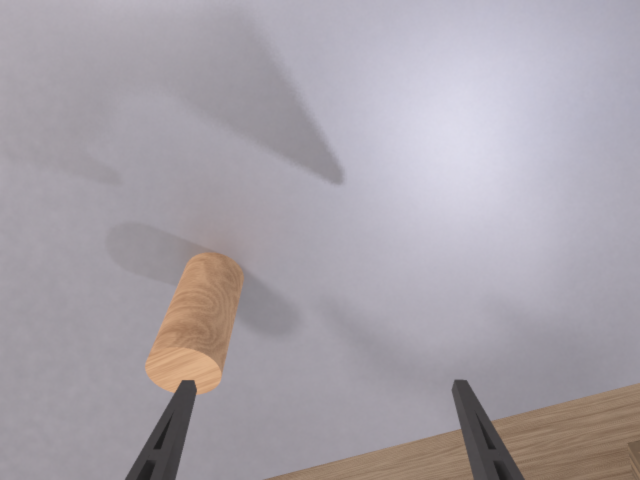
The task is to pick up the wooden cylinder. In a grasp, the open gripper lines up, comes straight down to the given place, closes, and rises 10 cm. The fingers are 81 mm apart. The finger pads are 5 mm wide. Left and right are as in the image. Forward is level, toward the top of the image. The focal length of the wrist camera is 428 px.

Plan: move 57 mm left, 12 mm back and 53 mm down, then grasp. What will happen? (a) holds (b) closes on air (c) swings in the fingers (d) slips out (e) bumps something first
d

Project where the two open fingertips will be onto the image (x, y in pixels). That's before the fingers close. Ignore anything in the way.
(99, 296) and (285, 296)

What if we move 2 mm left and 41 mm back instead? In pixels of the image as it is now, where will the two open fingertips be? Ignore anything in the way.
(207, 453) and (426, 453)
